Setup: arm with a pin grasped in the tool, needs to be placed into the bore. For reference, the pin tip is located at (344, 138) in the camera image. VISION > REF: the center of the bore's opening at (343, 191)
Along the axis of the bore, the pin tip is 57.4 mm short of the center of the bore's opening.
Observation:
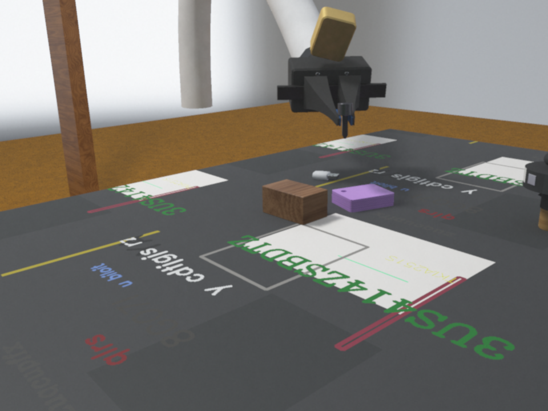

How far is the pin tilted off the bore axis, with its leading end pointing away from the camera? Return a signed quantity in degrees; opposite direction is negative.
-3
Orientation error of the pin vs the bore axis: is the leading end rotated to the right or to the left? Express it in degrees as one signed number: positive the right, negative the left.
1
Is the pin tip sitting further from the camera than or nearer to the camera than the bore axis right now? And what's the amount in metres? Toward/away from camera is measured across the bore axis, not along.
Can't tell exactly from this view: somewhere between 0.008 m nearer and 0.009 m further. I'd look again from closer, or from another side.
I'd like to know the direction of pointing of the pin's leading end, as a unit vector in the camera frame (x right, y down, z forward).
[0.03, 0.97, 0.26]
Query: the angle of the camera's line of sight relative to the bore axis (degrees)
73°
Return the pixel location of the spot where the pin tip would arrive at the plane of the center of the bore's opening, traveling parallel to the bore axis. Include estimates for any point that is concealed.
(343, 191)
